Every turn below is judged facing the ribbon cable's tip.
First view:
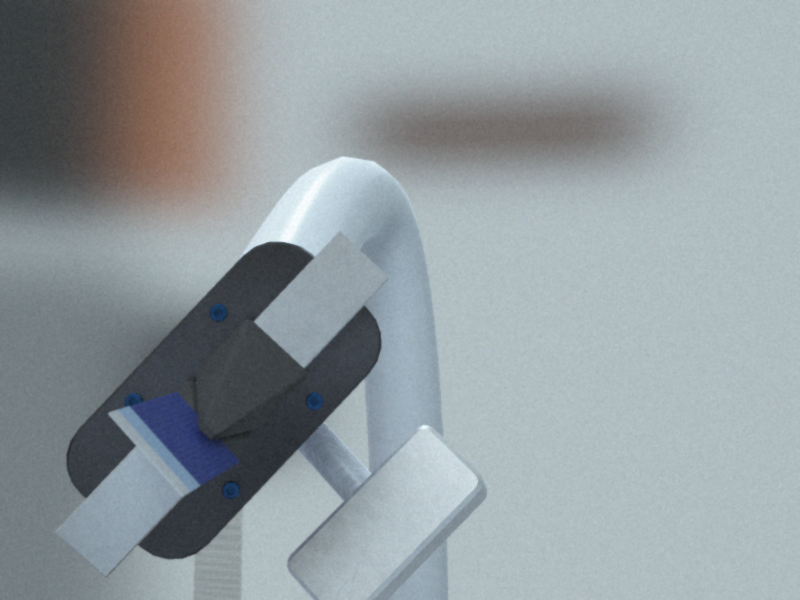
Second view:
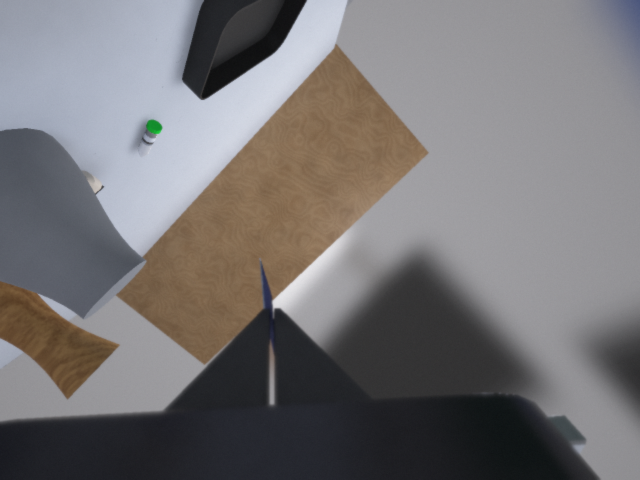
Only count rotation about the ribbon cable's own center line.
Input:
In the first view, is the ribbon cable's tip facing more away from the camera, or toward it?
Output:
Toward

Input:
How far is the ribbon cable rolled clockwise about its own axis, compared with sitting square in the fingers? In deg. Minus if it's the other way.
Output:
4
